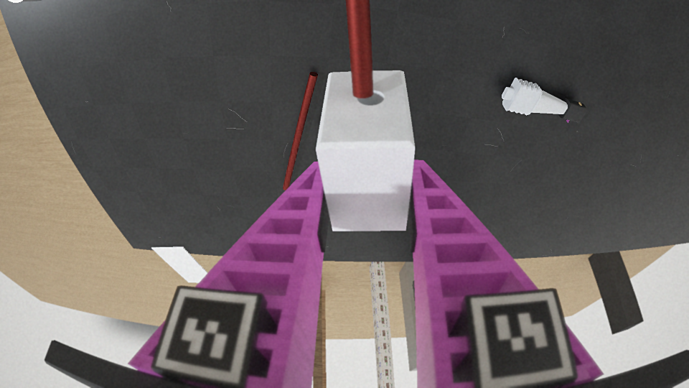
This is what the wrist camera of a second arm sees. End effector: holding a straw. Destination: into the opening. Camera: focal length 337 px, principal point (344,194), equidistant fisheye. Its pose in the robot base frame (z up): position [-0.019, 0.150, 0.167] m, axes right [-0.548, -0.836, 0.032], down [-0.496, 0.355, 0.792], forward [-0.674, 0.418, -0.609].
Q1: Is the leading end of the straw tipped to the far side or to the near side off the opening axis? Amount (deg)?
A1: 8 degrees to the near side
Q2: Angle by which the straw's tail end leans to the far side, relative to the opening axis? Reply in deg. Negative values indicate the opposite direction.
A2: +8
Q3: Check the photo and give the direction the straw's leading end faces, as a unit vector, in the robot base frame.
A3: [-0.86, 0.48, 0.15]
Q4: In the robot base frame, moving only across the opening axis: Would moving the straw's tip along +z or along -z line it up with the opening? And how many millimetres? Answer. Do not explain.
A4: 1.1 mm +z
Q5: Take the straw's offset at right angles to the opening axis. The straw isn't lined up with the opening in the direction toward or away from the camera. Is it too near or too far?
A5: Too far
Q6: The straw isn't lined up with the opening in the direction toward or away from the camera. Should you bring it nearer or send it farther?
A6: Nearer
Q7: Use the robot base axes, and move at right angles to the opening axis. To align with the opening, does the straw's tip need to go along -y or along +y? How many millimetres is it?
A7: 1.5 mm -y
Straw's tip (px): (363,93)
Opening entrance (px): (370,97)
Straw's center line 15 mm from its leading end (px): (359,32)
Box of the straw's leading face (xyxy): [352, 89, 373, 98]
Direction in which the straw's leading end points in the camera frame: [0.07, 0.72, 0.69]
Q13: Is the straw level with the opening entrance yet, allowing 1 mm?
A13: Yes
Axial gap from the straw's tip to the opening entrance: 0.5 mm
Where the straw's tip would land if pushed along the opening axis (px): (363,95)
